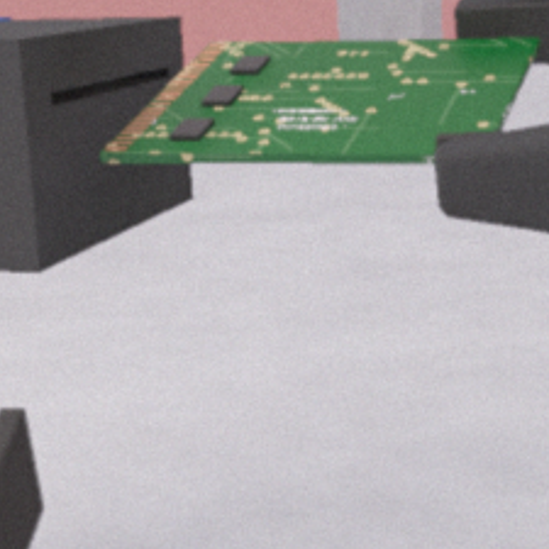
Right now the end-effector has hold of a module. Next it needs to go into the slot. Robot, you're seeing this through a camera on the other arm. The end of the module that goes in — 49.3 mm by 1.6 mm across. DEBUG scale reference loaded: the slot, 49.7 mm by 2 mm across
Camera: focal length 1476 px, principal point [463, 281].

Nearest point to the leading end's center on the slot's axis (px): [162, 84]
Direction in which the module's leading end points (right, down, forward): [-0.97, -0.02, 0.22]
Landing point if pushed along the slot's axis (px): [114, 97]

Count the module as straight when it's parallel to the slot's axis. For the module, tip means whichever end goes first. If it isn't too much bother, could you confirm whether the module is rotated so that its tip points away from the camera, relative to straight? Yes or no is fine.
Yes

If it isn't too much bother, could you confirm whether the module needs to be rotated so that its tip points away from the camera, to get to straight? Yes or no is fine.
No
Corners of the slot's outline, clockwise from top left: [52, 93], [169, 66], [170, 77], [53, 106]

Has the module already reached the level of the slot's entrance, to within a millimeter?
No
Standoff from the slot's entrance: 8 mm

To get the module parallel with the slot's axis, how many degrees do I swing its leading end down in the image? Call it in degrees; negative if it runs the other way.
0
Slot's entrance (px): [117, 84]

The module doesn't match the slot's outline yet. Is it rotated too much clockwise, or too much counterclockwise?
It's rotated too much counterclockwise.

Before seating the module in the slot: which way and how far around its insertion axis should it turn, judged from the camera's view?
clockwise 16°

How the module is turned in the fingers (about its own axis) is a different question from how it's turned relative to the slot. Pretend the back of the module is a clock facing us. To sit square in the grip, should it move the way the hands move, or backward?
It should move backward, 2°.

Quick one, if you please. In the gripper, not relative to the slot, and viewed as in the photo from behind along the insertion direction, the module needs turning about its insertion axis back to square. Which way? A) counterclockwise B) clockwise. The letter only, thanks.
A
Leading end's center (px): [160, 97]
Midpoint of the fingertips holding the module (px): [448, 95]
